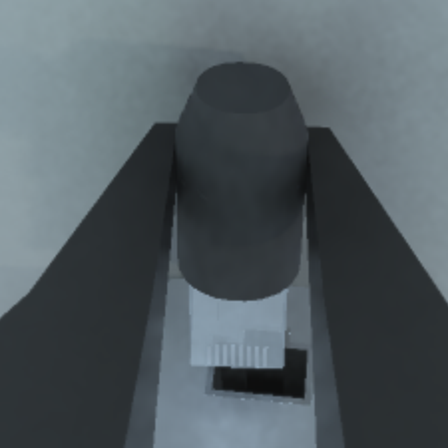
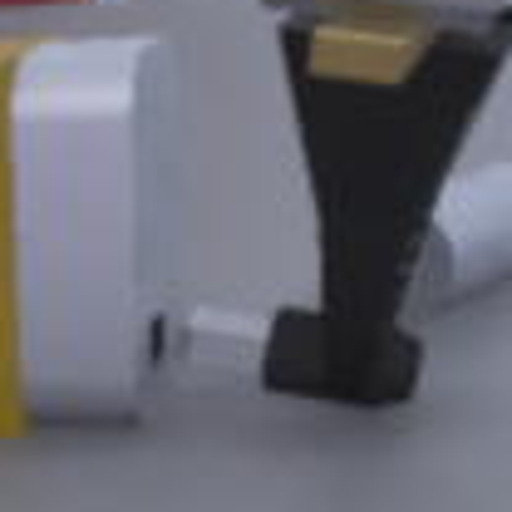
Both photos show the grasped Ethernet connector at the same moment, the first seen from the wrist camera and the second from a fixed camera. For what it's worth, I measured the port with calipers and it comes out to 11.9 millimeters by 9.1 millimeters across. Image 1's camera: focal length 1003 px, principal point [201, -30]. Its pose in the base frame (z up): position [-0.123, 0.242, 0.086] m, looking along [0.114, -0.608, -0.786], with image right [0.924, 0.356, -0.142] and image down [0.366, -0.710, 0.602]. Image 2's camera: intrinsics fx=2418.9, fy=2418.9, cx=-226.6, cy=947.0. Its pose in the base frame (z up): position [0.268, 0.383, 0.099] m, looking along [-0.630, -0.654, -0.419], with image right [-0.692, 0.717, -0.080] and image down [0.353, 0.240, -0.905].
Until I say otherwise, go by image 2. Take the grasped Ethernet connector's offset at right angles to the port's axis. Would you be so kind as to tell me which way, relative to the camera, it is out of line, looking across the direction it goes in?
Away from the camera
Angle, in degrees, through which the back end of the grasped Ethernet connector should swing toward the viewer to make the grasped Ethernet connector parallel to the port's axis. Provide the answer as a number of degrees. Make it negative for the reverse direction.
0
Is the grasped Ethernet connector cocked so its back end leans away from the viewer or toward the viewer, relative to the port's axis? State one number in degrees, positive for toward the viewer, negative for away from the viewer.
0
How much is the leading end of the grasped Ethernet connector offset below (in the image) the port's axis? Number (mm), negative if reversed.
-1
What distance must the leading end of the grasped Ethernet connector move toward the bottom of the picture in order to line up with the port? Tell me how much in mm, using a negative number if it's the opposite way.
1
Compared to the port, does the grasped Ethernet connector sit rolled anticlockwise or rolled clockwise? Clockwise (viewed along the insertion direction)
anticlockwise
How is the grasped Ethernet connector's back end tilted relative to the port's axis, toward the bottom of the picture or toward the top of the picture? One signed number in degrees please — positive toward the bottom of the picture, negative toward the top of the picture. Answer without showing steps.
9
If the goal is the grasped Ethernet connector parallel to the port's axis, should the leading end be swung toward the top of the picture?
no
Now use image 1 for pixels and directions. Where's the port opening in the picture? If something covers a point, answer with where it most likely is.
[260, 369]
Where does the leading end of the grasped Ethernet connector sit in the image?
[236, 347]
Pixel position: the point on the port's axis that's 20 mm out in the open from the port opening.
[256, 274]
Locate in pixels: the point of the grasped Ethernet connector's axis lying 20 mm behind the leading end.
[239, 228]
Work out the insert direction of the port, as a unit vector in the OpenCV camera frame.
[0.06, 0.80, 0.60]
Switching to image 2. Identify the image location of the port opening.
[156, 338]
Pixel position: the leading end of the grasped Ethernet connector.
[186, 334]
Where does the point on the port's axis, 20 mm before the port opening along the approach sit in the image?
[272, 336]
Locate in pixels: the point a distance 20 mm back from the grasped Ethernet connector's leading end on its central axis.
[299, 352]
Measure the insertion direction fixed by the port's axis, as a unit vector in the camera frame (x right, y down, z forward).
[-0.94, -0.07, 0.34]
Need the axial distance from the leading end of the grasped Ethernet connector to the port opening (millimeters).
5
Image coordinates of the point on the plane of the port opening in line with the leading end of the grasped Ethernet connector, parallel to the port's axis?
[160, 334]
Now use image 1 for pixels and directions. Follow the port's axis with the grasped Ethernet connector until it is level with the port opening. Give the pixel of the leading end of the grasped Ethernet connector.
[238, 367]
